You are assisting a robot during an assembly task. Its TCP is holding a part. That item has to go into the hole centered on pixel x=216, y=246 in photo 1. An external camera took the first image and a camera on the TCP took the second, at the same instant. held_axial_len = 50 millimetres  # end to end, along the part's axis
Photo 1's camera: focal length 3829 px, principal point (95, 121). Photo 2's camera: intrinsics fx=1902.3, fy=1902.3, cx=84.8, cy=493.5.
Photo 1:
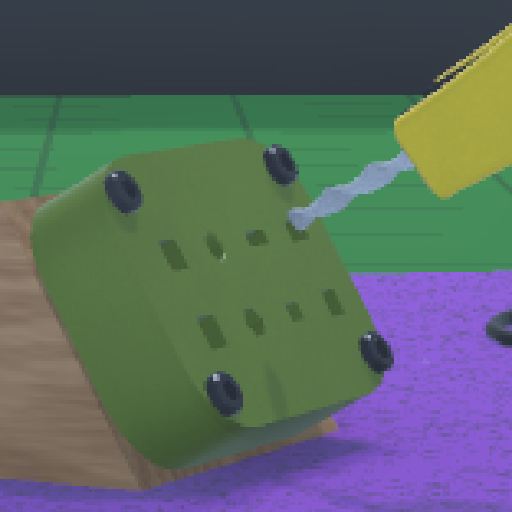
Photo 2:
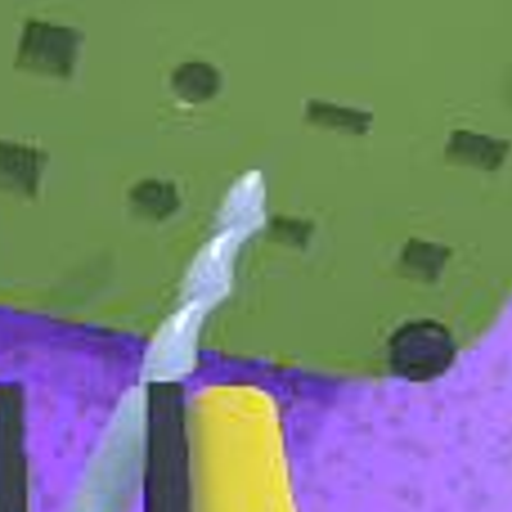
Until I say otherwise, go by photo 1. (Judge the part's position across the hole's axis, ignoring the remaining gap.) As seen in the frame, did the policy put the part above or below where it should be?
Below
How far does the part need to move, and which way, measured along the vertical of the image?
2.6 mm toward the top
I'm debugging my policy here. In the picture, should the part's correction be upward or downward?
Upward
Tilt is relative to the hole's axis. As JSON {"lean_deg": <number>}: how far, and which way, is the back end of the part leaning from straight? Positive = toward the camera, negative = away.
{"lean_deg": 19}
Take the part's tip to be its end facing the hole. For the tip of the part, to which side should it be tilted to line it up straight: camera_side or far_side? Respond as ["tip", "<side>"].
["tip", "camera_side"]
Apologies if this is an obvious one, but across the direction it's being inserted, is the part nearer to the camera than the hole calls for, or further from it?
further
